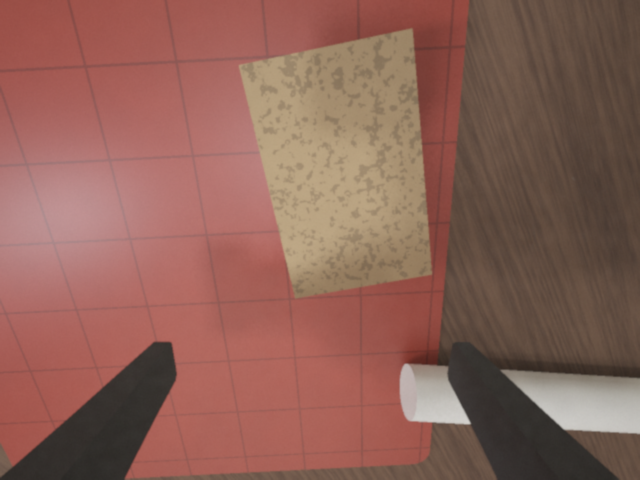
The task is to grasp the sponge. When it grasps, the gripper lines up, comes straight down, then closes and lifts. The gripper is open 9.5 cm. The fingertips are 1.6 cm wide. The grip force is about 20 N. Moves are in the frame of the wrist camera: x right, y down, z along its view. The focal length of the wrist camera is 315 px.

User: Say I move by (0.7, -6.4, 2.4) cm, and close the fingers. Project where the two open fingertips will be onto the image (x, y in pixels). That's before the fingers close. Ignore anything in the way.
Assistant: (218, 183) and (443, 185)

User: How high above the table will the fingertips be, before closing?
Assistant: 1.3 cm

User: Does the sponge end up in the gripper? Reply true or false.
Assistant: true
